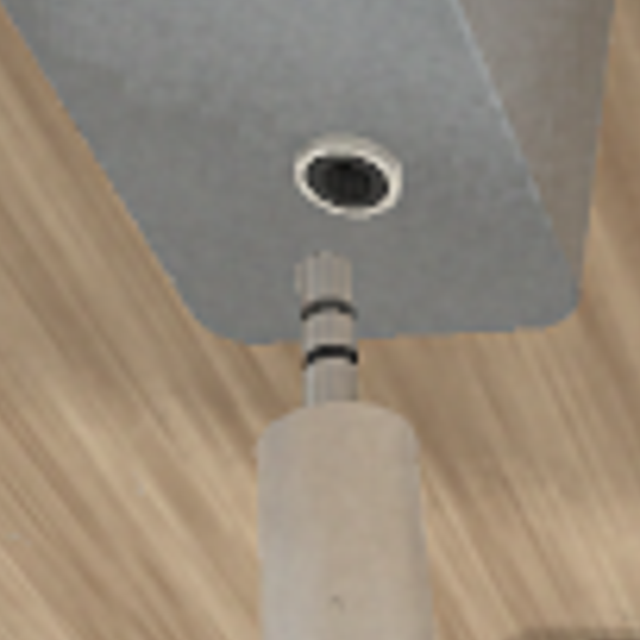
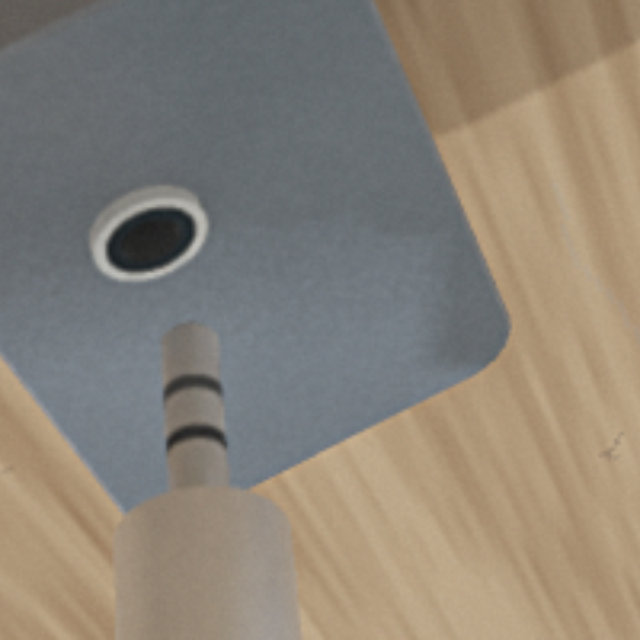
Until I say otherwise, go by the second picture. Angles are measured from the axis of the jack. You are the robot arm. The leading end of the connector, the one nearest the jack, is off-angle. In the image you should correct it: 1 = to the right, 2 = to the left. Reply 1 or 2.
2
